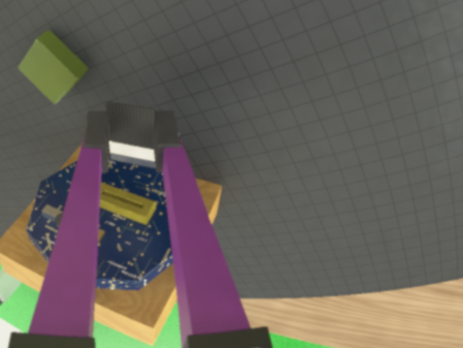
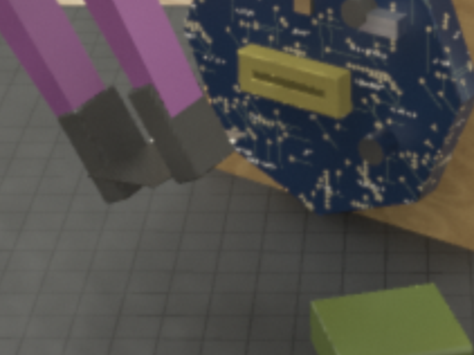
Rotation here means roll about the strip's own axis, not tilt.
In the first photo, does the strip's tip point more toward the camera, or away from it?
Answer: Away
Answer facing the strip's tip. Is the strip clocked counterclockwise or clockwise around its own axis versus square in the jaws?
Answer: Counterclockwise
